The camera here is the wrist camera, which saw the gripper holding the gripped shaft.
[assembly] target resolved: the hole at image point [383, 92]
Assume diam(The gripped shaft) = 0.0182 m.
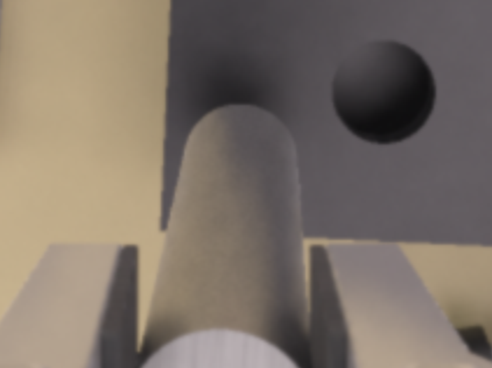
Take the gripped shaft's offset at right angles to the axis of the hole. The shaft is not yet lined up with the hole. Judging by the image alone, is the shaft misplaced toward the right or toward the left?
Toward the left
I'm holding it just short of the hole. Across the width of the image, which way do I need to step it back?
To the right.
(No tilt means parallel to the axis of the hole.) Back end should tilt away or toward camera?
toward
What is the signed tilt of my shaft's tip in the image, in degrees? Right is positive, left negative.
4°
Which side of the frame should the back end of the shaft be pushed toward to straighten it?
Right
